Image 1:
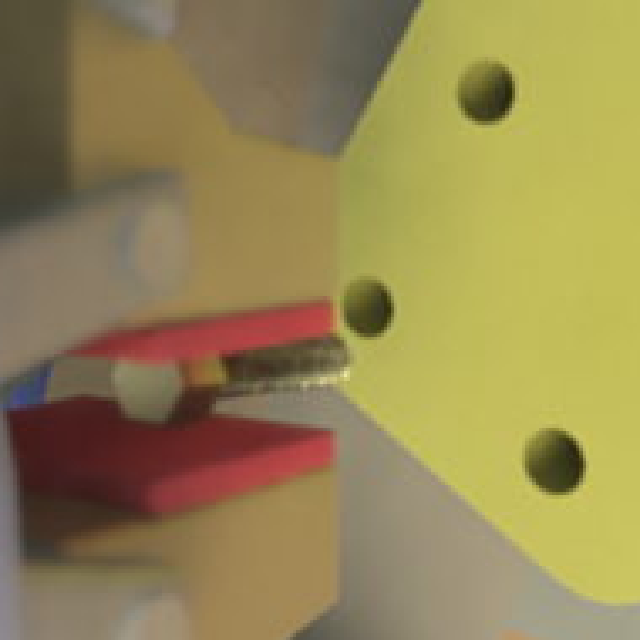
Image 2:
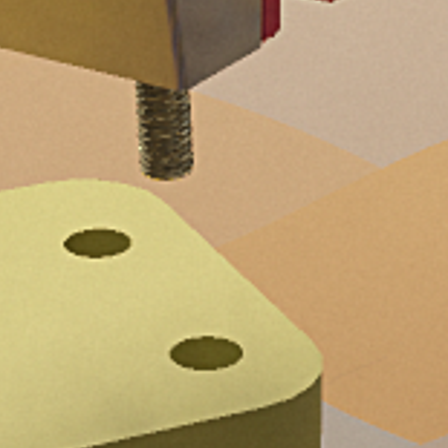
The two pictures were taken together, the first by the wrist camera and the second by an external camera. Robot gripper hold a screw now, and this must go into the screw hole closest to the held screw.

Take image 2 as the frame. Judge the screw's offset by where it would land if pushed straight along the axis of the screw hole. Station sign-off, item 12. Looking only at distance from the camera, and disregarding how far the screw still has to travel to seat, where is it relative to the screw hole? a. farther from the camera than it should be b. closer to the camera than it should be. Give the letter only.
a
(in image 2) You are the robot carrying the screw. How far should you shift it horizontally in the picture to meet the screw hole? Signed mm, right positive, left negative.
+2.6 mm
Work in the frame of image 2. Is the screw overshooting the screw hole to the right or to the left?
left
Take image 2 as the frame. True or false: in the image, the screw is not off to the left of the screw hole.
False
